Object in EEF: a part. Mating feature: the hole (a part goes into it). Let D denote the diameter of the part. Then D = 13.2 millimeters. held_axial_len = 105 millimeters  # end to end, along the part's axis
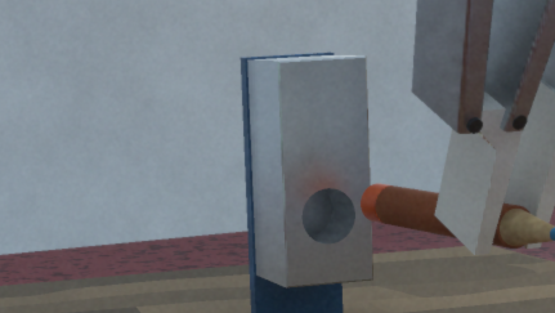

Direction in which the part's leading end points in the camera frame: [-0.38, -0.11, 0.92]
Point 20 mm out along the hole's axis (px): [348, 221]
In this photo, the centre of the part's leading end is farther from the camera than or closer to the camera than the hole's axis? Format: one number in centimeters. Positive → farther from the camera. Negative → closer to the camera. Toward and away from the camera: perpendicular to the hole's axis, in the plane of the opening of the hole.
0.54
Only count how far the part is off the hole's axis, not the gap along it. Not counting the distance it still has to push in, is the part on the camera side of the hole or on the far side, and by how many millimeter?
On the far side, 5.4 mm.
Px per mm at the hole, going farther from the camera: 2.6
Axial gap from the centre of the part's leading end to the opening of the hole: 2.58 cm
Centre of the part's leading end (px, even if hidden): [375, 202]
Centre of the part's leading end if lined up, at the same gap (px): [354, 223]
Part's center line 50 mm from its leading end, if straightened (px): [434, 216]
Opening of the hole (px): [328, 216]
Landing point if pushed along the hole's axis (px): [348, 196]
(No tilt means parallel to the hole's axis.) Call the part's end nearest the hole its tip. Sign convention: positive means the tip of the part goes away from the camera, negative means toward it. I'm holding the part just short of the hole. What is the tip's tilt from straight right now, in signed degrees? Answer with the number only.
-10
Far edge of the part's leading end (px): [389, 206]
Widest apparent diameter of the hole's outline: 56 px
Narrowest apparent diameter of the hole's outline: 52 px
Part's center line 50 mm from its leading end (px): [459, 217]
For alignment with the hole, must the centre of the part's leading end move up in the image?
No
